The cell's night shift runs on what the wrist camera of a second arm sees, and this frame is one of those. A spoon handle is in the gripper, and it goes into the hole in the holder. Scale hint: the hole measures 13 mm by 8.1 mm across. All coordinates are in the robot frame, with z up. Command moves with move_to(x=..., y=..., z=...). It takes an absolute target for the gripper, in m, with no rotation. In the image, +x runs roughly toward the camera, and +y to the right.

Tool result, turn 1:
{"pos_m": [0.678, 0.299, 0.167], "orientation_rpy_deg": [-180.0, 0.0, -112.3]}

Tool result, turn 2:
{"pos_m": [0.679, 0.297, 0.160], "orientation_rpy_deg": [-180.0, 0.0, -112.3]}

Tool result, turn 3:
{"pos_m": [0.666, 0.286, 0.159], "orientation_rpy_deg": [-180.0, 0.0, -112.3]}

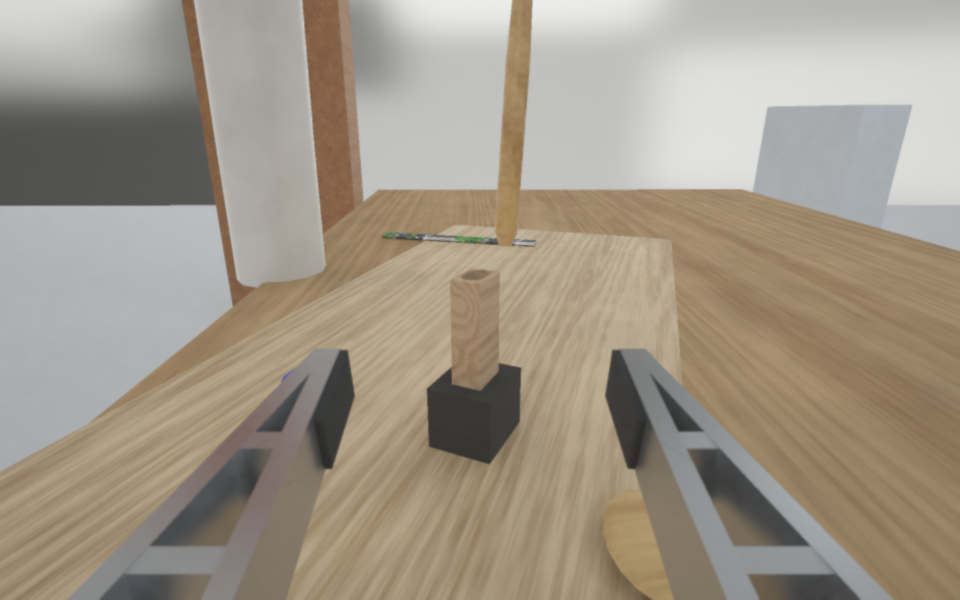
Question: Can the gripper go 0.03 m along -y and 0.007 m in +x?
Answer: move_to(x=0.673, y=0.256, z=0.159)

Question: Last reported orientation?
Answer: [-180.0, 0.0, -112.3]

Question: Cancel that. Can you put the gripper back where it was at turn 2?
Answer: move_to(x=0.679, y=0.297, z=0.160)
